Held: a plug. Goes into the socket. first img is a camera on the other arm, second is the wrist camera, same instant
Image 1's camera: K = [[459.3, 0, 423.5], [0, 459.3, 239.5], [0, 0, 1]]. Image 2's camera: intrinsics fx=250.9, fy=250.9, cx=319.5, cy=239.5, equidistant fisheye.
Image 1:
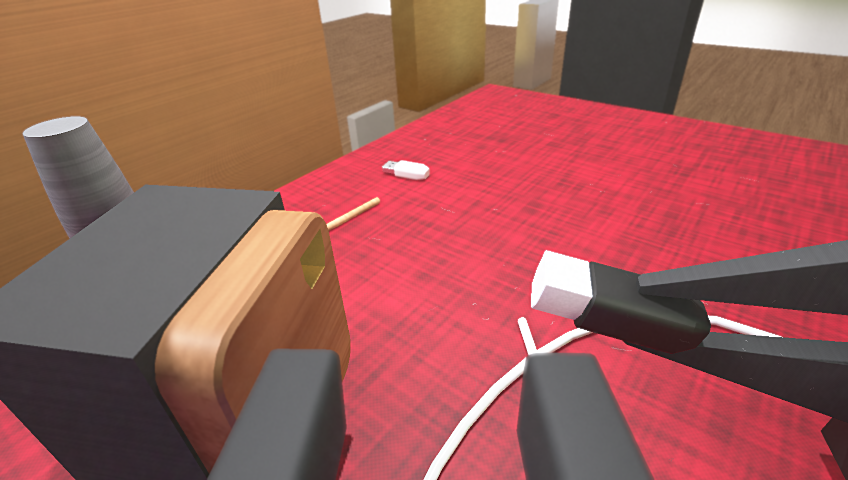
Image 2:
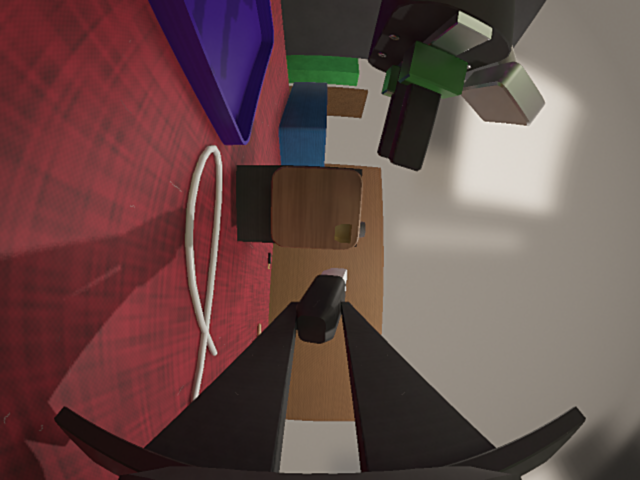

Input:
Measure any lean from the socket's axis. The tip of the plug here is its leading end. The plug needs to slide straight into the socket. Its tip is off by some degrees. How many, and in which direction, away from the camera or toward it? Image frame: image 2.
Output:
5 degrees, away from the camera.

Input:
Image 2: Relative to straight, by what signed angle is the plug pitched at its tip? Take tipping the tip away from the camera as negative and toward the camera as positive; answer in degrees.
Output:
-5°

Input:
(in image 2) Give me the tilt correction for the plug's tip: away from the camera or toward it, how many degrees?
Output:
Toward the camera, 5°

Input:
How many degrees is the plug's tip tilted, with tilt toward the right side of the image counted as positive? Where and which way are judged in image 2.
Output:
13°

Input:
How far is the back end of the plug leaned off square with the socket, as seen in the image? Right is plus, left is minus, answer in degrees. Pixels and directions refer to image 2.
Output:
-13°

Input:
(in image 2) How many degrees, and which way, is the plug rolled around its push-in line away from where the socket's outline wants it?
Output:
3° counterclockwise.

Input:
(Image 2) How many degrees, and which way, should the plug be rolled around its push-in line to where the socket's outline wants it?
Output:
3° clockwise.

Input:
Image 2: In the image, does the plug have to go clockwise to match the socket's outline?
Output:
Yes.

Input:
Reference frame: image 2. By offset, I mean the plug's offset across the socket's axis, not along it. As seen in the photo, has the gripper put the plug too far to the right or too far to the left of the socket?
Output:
It has put it too far to the left.

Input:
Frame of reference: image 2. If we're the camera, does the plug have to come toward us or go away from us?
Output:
toward us

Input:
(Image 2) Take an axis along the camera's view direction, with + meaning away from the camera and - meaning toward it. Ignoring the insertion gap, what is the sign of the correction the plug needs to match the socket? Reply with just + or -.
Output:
-

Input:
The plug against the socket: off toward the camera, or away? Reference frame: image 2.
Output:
away
